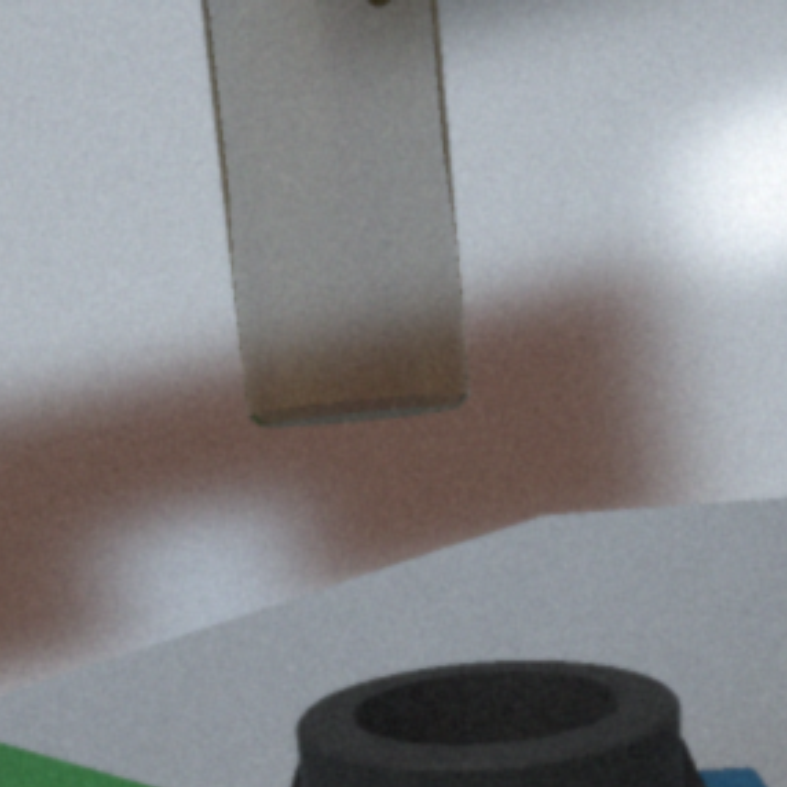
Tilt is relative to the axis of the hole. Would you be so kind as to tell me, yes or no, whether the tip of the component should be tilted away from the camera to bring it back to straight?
Yes

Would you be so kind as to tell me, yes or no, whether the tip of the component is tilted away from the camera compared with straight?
No

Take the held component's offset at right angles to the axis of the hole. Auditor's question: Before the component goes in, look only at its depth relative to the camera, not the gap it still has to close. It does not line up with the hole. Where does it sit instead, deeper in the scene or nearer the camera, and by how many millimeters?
Deeper in the scene, 16.5 mm

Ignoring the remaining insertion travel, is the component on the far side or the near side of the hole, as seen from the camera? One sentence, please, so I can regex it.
It is on the far side.

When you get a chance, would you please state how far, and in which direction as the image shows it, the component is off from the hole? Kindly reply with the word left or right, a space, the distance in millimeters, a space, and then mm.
left 9.0 mm

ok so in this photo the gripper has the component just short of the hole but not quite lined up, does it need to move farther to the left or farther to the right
farther to the right

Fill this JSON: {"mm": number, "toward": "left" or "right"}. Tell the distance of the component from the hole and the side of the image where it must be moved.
{"mm": 9.0, "toward": "right"}
